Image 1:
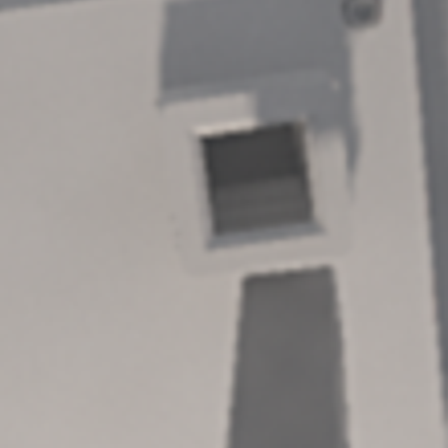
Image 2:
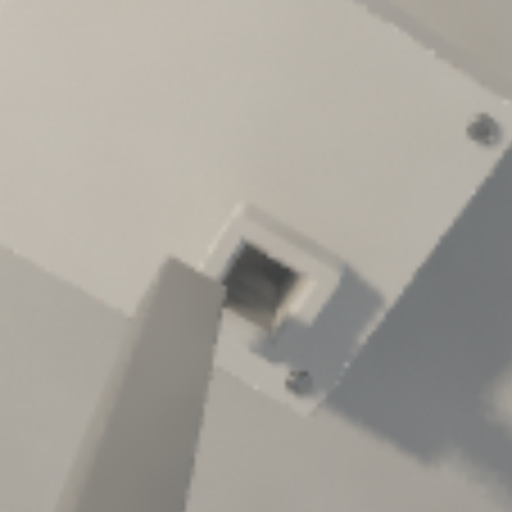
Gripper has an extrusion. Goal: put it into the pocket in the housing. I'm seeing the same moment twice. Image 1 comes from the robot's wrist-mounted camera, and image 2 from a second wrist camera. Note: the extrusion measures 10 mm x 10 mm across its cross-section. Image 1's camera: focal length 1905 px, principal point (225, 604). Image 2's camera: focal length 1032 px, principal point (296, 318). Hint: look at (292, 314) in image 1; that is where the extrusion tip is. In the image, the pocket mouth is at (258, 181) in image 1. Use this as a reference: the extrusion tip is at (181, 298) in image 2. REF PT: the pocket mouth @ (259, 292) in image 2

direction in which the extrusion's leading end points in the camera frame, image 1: [0.04, -0.47, 0.88]

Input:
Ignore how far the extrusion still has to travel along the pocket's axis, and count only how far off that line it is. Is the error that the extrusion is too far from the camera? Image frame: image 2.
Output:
No

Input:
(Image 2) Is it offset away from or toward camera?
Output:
Toward

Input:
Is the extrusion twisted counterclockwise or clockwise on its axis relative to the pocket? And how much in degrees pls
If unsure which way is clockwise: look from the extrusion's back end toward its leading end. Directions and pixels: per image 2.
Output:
0°

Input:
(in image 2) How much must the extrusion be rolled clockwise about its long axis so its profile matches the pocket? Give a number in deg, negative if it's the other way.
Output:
0

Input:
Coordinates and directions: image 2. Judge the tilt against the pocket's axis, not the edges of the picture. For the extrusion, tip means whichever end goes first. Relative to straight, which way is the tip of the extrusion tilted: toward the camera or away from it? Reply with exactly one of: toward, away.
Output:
away

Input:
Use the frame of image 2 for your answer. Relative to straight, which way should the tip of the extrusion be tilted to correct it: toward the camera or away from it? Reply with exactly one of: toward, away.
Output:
toward

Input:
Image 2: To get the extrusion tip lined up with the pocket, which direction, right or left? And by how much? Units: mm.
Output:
right, 11 mm

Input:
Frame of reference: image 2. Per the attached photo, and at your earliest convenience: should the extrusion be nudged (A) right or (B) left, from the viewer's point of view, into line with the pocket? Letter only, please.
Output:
A
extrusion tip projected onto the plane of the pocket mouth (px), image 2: (195, 264)
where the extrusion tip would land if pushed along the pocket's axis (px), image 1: (282, 275)

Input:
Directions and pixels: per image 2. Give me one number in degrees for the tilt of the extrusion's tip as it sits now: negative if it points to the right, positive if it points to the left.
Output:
+2°

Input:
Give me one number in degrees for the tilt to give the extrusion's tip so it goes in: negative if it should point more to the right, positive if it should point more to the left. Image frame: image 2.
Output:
-2°
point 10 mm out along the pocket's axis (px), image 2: (252, 319)
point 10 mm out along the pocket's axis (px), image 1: (266, 208)
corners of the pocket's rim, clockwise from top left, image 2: (246, 245), (309, 282), (271, 337), (210, 302)
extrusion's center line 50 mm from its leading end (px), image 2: (129, 470)
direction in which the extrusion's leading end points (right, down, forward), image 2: [0.00, -0.36, 0.93]
